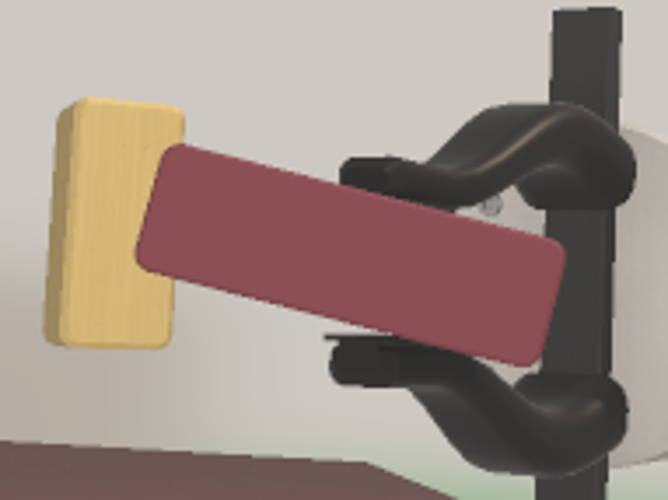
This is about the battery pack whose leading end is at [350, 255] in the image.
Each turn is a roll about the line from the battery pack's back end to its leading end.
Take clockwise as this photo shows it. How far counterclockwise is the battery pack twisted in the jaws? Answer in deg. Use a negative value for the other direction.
-12

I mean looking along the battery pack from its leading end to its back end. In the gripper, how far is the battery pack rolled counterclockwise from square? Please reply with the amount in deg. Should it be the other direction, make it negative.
-12
